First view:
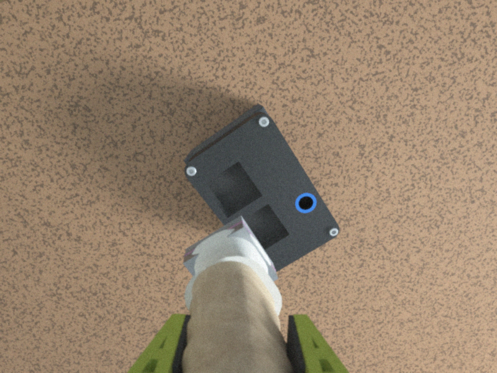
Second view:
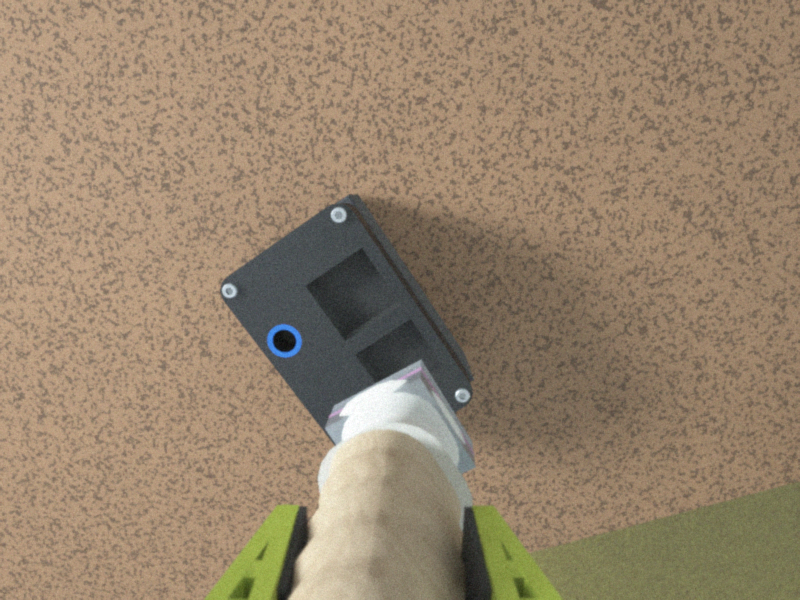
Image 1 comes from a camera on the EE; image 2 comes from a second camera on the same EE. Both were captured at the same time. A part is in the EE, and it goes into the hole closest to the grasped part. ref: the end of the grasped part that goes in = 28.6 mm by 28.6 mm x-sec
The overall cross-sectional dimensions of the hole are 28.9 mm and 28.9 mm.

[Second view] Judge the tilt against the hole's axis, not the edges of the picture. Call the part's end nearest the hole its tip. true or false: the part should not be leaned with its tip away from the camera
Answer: false

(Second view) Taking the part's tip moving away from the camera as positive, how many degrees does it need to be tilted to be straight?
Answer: 2°

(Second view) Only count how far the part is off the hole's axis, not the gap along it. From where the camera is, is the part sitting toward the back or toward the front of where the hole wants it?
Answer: front

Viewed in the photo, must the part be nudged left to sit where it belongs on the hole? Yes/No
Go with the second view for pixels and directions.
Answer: Yes

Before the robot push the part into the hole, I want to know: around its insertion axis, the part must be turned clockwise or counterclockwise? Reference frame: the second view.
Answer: Counterclockwise

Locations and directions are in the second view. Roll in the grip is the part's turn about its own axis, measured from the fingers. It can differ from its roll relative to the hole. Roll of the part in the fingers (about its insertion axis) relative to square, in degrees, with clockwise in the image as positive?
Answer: -32°

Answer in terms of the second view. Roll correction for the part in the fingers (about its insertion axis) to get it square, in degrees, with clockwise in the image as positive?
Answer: 32°

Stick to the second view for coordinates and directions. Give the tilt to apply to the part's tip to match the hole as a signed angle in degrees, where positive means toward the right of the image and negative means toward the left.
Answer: -3°

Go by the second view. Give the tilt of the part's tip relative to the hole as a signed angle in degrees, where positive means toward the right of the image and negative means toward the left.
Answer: +3°
